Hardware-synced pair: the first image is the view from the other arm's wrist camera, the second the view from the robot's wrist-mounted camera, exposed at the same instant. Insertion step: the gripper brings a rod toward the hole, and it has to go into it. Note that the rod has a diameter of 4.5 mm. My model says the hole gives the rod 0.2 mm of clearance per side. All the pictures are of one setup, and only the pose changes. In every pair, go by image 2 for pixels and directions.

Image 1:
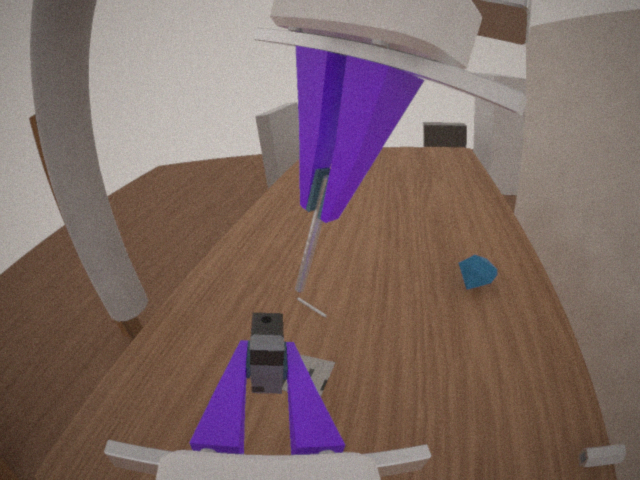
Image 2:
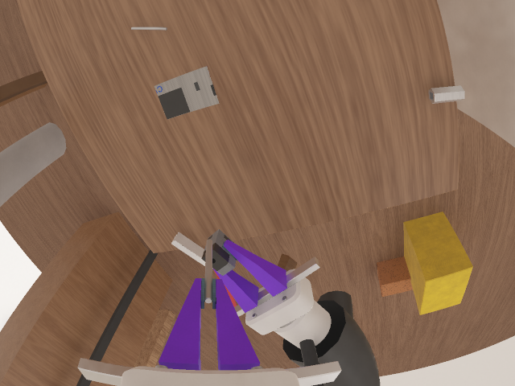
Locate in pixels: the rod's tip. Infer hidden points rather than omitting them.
(209, 241)

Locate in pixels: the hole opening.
(212, 260)

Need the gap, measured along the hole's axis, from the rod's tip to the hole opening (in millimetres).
5

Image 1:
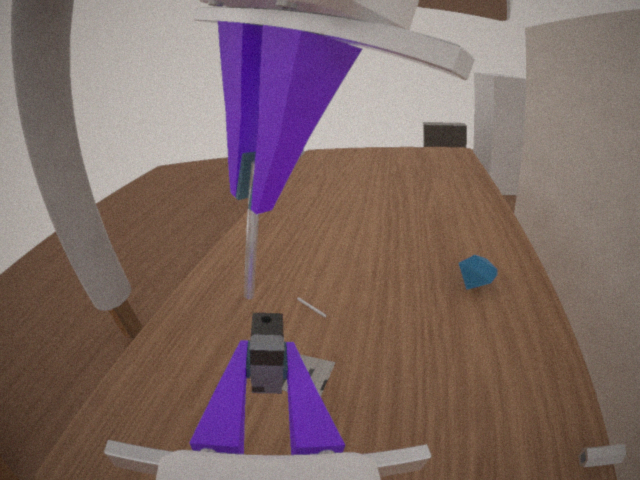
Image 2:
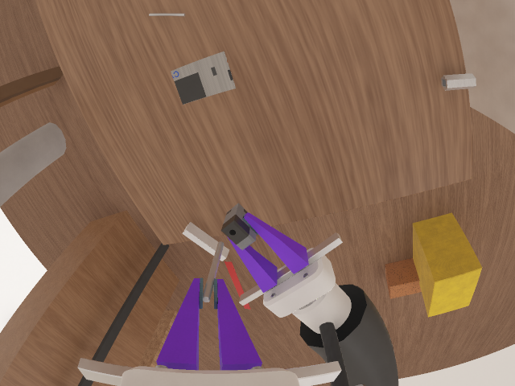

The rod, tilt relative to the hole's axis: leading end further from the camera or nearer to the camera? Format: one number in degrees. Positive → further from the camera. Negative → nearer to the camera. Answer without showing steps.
2

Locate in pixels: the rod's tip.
(220, 243)

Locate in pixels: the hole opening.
(232, 232)

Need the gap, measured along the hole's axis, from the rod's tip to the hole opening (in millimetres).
10

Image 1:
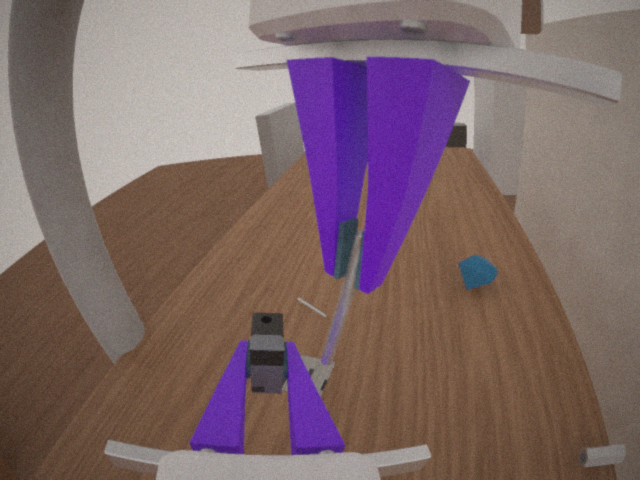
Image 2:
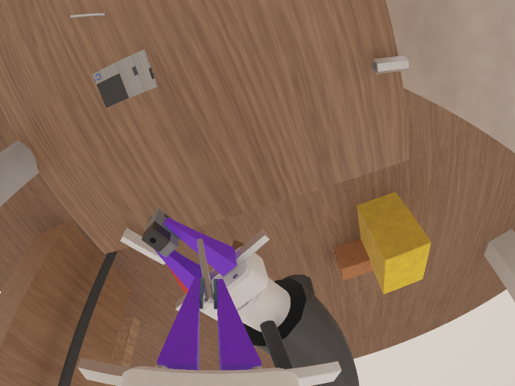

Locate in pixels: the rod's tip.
(199, 240)

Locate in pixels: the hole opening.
(152, 240)

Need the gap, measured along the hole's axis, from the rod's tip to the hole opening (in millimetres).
0

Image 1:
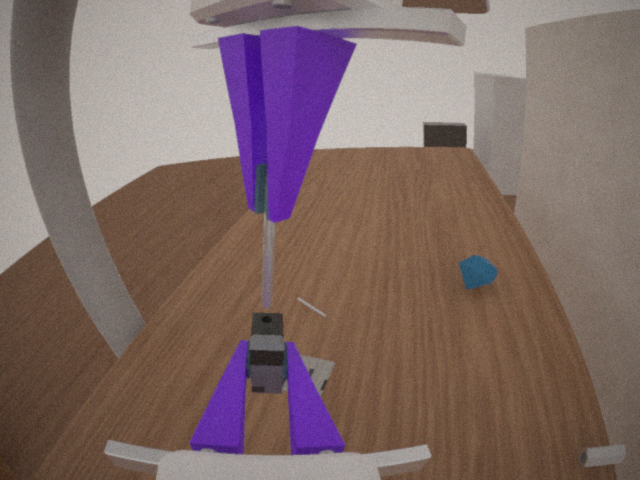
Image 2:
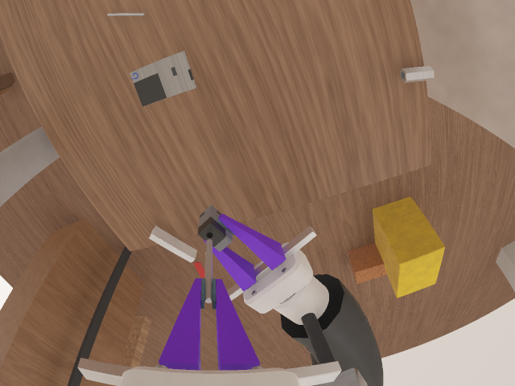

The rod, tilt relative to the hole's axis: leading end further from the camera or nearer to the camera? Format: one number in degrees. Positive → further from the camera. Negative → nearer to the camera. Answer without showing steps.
0

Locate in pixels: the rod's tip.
(209, 241)

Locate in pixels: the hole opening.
(209, 235)

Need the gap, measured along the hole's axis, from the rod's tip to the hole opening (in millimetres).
8
